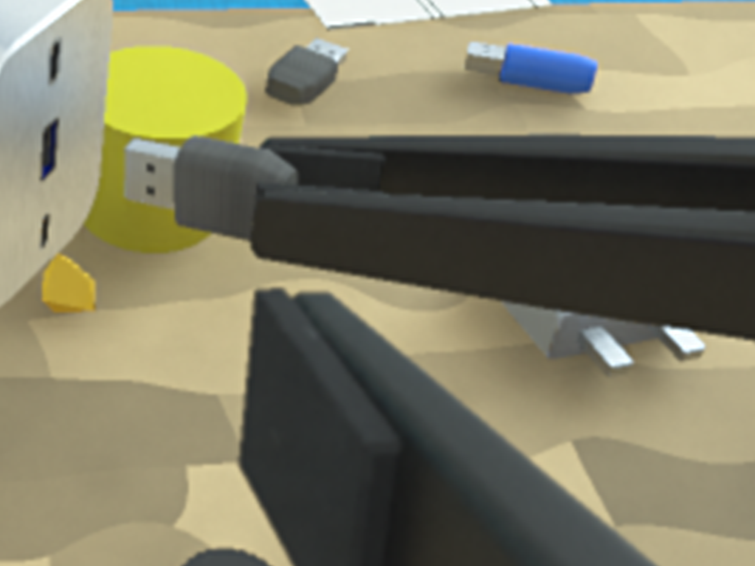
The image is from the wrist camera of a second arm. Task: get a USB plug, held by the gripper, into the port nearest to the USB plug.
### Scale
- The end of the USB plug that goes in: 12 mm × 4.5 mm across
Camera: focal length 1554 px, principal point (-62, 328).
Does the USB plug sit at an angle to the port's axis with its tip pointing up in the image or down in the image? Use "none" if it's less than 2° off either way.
Down
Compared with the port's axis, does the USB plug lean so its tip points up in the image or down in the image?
Down
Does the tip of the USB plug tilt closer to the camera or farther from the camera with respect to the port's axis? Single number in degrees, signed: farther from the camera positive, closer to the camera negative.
2
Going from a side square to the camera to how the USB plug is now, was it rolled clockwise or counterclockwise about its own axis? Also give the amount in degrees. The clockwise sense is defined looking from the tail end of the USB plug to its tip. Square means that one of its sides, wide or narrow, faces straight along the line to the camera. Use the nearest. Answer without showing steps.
33° counterclockwise
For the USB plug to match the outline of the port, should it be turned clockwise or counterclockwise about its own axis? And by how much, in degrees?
2° counterclockwise
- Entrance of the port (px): (49, 149)
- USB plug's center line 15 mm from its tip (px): (197, 183)
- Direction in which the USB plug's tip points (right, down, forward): [-0.85, -0.24, 0.47]
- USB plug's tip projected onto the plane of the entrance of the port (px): (49, 137)
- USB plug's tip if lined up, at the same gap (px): (128, 180)
